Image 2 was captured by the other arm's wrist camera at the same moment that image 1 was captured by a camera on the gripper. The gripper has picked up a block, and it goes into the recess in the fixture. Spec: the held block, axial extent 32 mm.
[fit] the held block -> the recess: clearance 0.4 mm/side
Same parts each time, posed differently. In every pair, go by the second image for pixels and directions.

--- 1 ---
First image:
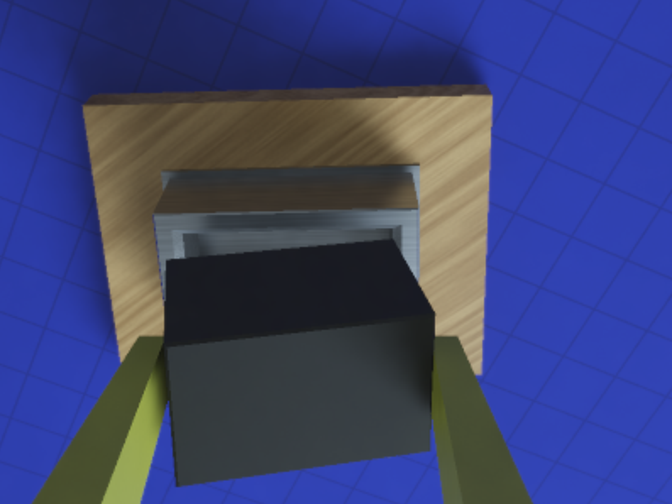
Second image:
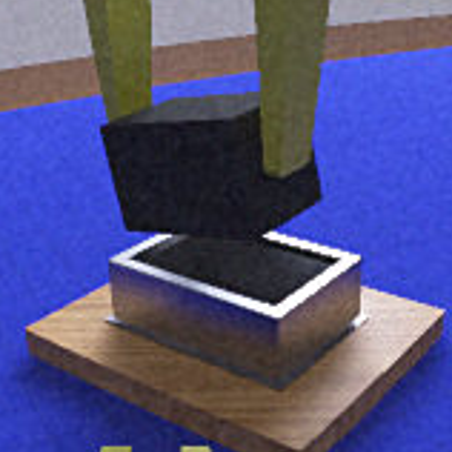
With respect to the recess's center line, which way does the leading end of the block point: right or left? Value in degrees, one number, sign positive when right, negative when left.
10
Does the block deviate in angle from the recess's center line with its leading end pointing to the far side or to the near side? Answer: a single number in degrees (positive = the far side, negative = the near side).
-5
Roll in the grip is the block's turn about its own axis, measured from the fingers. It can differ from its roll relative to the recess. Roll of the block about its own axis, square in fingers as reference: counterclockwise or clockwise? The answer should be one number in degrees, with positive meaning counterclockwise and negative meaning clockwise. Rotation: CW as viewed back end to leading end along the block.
0
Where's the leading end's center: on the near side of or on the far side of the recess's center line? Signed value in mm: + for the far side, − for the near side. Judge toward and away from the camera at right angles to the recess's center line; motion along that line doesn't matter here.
-4.3
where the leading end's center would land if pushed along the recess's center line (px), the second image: [223, 265]

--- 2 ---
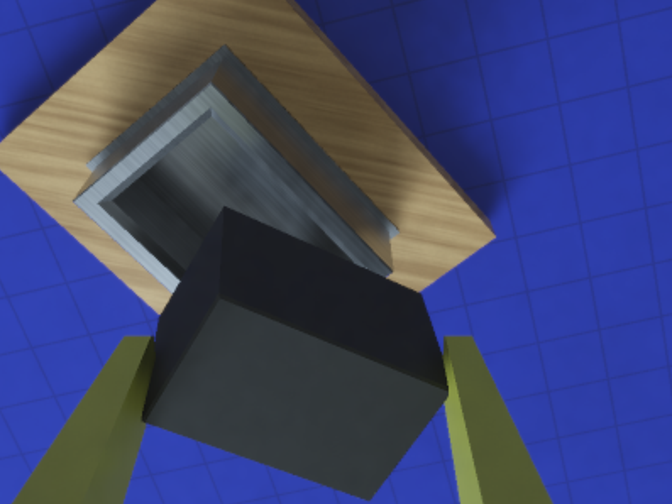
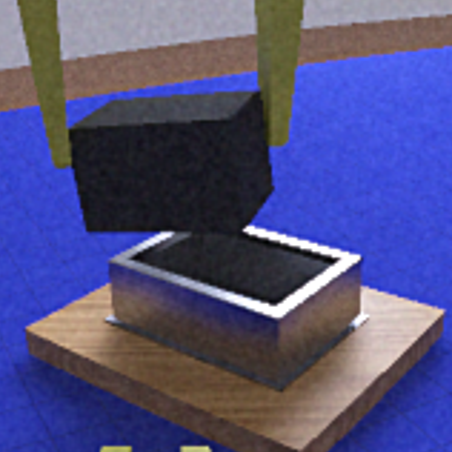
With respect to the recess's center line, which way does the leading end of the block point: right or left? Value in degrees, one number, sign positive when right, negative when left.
6
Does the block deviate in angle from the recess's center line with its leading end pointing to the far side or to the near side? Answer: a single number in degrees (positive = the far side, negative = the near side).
-1
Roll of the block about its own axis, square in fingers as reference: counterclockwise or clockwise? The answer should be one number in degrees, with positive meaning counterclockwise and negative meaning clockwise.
-30
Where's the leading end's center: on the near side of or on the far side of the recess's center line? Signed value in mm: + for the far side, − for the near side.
7.2
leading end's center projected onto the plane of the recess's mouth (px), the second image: [183, 250]

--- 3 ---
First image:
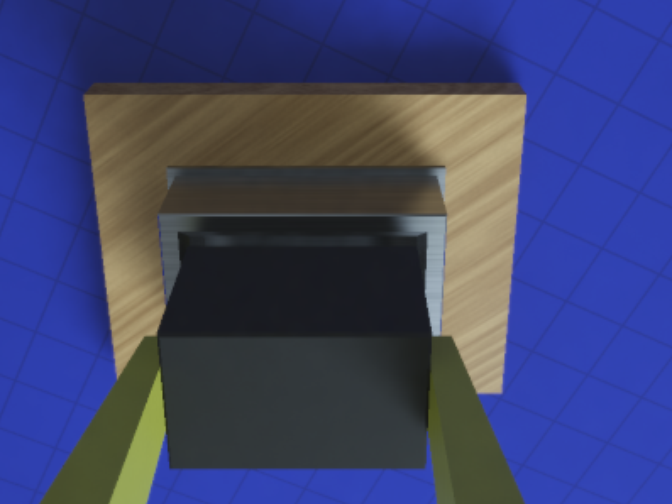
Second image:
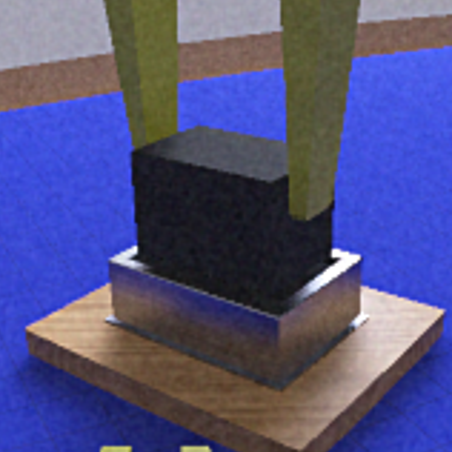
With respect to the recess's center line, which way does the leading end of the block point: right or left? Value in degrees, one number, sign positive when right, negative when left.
0
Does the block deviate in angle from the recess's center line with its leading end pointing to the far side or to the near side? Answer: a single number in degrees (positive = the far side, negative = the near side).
0
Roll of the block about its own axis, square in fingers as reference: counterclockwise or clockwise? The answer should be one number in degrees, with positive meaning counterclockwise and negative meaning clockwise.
0
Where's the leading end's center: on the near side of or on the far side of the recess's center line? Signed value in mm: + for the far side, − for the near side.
0.0
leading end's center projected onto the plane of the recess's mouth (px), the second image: [234, 258]

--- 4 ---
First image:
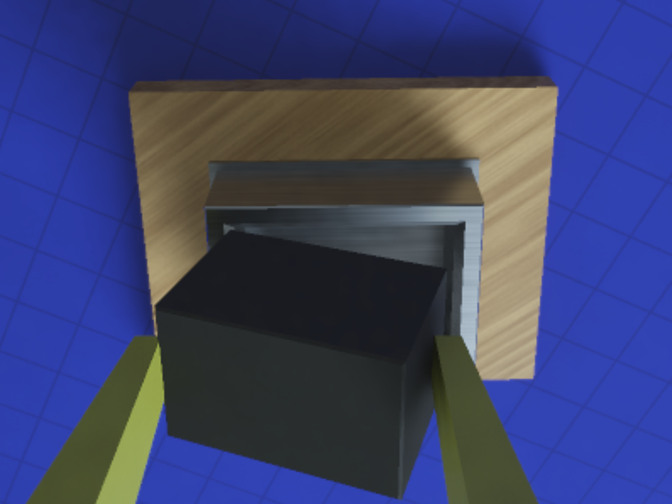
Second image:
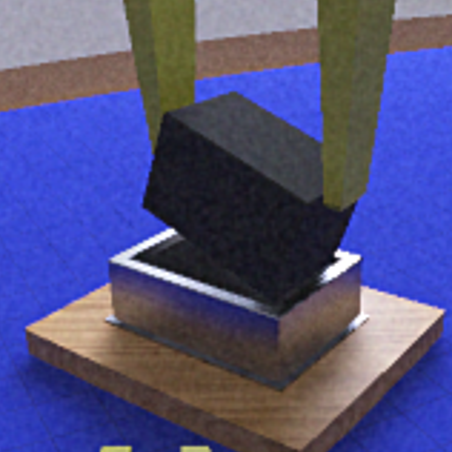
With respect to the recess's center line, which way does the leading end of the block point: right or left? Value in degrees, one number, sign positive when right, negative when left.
-16
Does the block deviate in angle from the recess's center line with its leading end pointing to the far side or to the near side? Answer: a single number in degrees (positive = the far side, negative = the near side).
12
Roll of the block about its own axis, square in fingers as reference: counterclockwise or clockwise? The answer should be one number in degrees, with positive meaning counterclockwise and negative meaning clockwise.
0
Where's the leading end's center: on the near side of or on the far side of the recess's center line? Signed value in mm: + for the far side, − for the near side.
-2.3
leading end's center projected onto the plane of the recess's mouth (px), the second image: [238, 261]

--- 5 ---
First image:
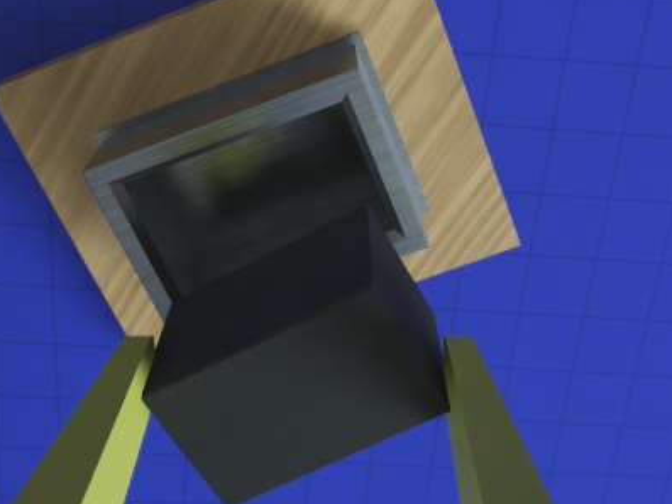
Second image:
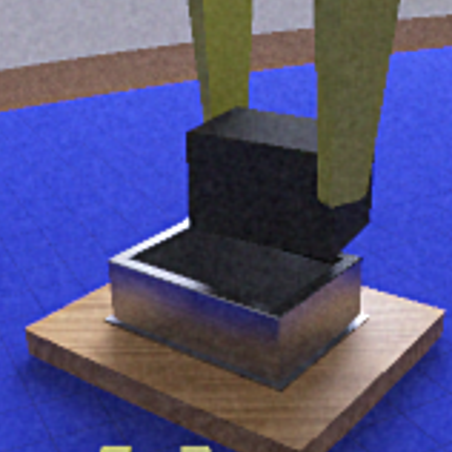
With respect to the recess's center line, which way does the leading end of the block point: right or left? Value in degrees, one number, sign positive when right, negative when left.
-1
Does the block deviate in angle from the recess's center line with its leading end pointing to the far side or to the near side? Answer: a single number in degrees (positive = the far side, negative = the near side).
1
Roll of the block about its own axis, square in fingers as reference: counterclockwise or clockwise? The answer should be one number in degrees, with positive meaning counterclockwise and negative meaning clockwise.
29
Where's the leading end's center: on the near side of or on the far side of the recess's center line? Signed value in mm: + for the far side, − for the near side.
20.1
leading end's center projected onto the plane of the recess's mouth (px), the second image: [280, 230]
